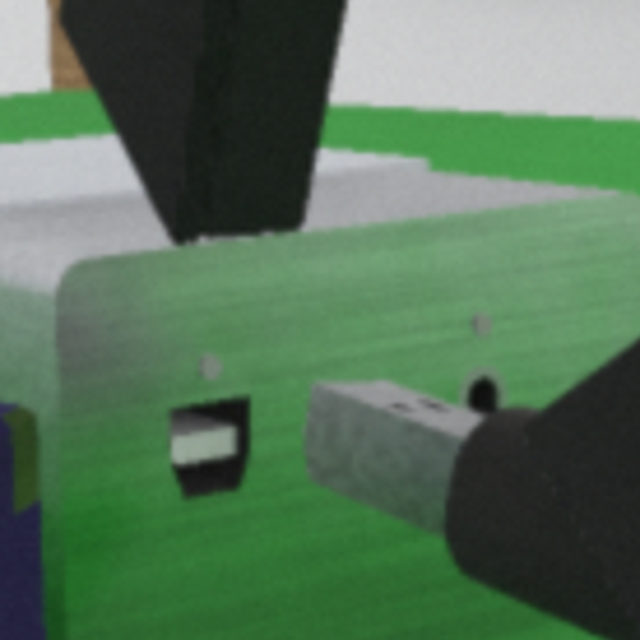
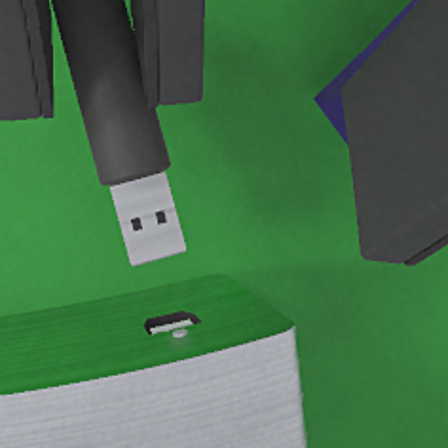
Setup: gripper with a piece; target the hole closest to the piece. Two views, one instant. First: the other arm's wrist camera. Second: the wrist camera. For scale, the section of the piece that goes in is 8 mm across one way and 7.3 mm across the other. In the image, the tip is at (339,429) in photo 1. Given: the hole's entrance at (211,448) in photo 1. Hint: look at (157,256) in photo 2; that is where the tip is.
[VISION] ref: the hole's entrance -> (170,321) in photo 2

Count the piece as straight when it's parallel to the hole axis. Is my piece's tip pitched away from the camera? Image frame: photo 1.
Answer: No.
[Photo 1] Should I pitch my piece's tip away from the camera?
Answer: Yes.
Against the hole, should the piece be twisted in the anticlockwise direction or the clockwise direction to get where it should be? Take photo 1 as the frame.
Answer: anticlockwise
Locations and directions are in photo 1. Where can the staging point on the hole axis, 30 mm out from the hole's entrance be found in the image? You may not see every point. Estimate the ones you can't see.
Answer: (562,567)
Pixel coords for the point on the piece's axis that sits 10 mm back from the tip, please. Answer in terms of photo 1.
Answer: (466,479)
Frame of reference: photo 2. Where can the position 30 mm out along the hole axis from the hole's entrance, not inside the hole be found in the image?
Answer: (138,132)
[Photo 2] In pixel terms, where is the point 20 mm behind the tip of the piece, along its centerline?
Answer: (121,124)
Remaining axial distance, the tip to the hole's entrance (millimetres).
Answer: 12 mm
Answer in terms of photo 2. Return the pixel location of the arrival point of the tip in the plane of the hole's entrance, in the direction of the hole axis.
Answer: (170,331)
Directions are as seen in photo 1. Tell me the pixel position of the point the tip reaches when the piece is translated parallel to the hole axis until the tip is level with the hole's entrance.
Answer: (219,394)
